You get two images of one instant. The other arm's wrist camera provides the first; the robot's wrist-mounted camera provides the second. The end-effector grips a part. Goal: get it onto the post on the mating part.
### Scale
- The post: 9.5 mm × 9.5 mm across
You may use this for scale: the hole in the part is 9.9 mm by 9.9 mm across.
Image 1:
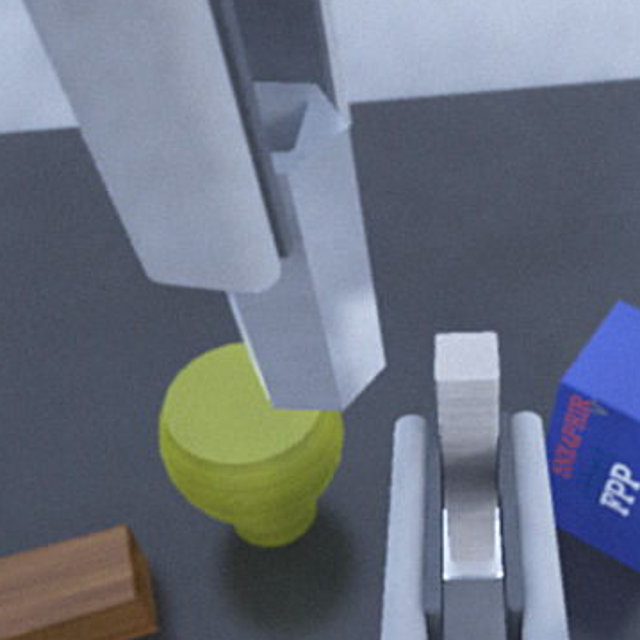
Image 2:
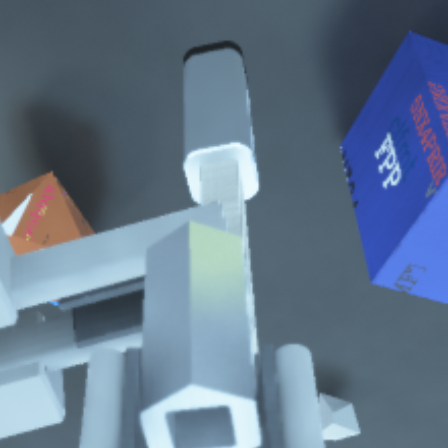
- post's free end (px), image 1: (466, 356)
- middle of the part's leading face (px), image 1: (318, 365)
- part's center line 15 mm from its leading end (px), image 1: (299, 291)
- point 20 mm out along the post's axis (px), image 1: (463, 255)
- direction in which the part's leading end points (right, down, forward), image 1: [0.01, 0.62, 0.79]
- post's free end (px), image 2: (231, 340)
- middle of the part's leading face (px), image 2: (197, 263)
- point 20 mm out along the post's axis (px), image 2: (235, 415)
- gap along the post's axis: 1 mm
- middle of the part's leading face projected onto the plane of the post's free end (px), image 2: (197, 258)
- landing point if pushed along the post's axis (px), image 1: (320, 371)
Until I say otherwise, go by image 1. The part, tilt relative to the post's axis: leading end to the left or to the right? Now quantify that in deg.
0°
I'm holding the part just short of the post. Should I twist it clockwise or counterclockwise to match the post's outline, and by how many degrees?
Counterclockwise, 4 degrees.
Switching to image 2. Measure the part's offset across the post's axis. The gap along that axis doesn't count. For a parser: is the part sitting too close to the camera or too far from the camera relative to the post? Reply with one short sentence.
It is too close to the camera.
